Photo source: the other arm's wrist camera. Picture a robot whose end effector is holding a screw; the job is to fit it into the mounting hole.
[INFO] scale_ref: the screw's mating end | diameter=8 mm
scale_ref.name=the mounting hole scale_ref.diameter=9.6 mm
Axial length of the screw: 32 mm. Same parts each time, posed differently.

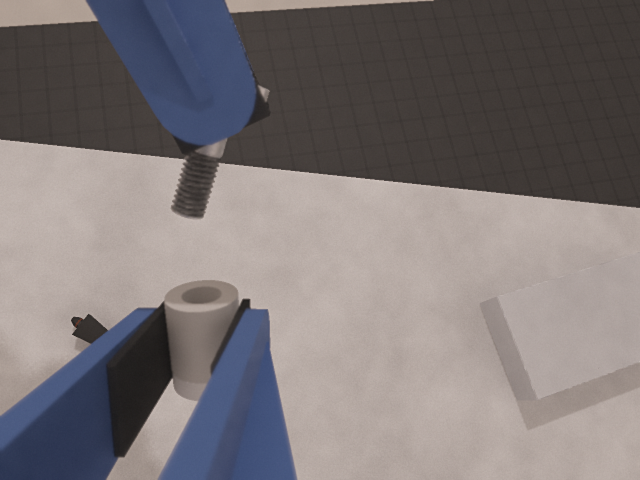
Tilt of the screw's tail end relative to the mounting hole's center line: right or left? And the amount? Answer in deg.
19 degrees right

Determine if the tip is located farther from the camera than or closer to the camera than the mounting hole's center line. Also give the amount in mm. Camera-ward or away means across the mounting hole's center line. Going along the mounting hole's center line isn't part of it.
2.1 mm farther

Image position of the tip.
[187, 213]

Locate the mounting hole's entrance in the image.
[201, 295]

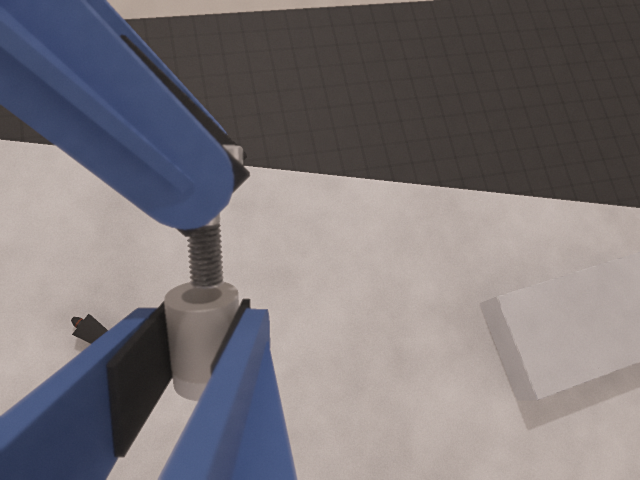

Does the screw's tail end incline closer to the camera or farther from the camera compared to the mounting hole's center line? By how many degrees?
7 degrees farther

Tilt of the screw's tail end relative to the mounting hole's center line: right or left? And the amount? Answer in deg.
1 degree right

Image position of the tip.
[207, 283]

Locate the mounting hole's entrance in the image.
[201, 295]

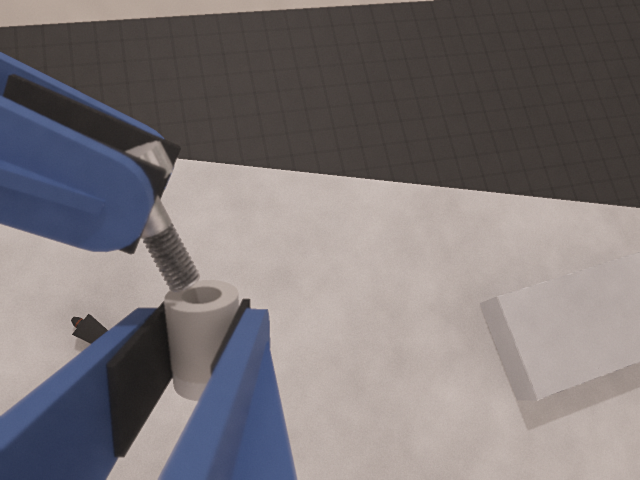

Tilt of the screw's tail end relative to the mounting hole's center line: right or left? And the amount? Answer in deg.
21 degrees left

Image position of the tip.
[185, 283]

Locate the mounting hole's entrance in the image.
[201, 295]

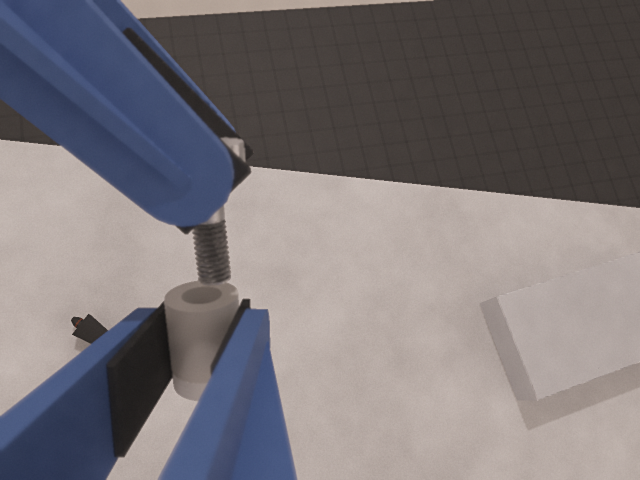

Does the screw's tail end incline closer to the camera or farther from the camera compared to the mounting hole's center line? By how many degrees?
2 degrees farther

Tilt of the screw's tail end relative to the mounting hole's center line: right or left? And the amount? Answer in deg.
2 degrees left

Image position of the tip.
[215, 279]

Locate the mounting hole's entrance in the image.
[201, 295]

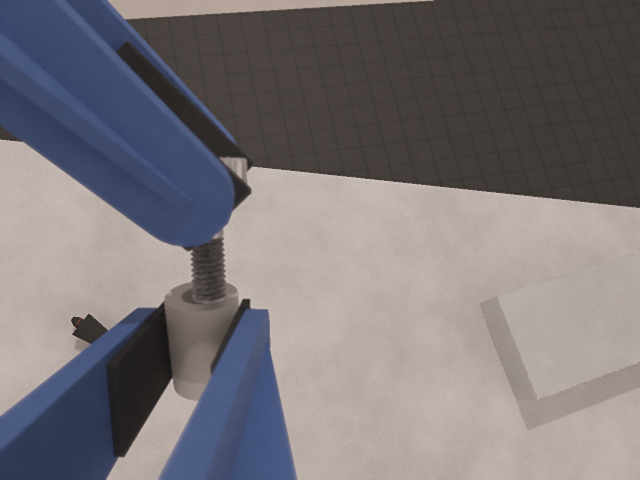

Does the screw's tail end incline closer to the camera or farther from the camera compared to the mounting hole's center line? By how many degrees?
8 degrees farther

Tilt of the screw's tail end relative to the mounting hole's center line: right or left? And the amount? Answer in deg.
1 degree right

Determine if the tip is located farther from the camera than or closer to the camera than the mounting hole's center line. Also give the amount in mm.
3.6 mm closer

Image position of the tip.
[209, 298]

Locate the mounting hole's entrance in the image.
[201, 295]

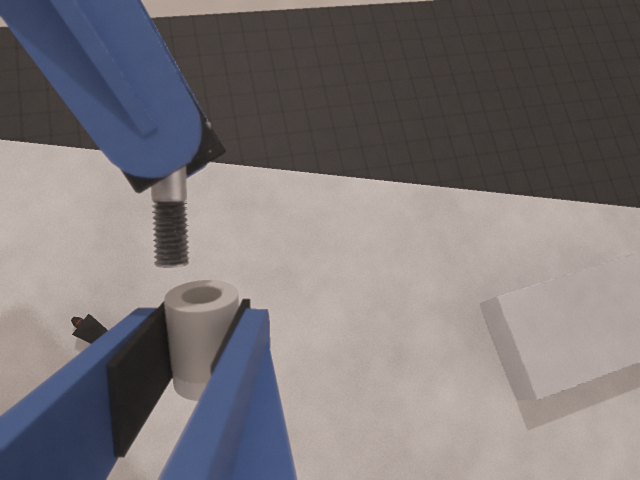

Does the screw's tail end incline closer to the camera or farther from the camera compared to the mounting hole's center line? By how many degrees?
11 degrees farther

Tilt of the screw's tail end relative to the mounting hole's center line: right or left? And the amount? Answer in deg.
3 degrees right

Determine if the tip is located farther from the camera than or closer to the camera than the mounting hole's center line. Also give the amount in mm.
0.8 mm closer

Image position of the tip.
[172, 264]

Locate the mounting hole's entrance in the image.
[201, 295]

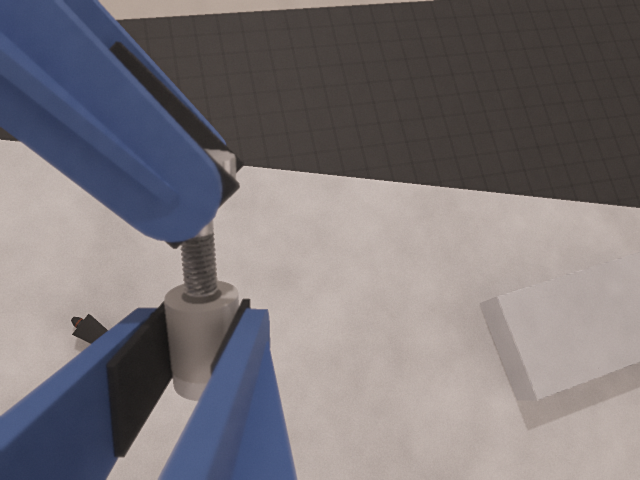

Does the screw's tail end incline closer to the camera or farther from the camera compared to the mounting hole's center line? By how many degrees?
0 degrees

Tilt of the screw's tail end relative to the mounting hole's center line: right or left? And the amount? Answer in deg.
0 degrees

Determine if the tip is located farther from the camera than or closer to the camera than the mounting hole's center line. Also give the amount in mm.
0.0 mm

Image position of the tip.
[201, 290]

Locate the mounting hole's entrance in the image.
[201, 295]
